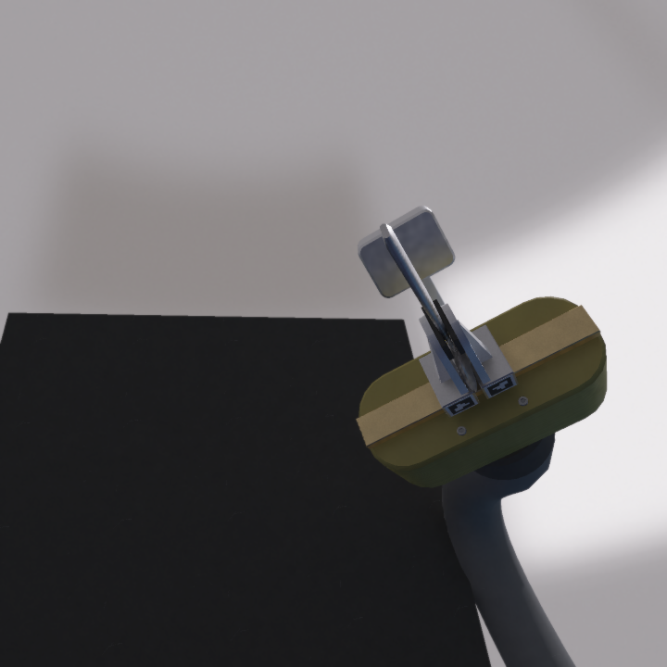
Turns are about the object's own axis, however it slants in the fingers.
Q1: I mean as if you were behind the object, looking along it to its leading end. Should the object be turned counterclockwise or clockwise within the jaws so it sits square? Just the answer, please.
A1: clockwise
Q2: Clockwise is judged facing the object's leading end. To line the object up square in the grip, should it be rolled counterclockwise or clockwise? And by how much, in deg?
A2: counterclockwise, 6°
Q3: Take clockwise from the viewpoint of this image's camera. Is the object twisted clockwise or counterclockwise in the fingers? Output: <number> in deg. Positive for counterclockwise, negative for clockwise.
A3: -6
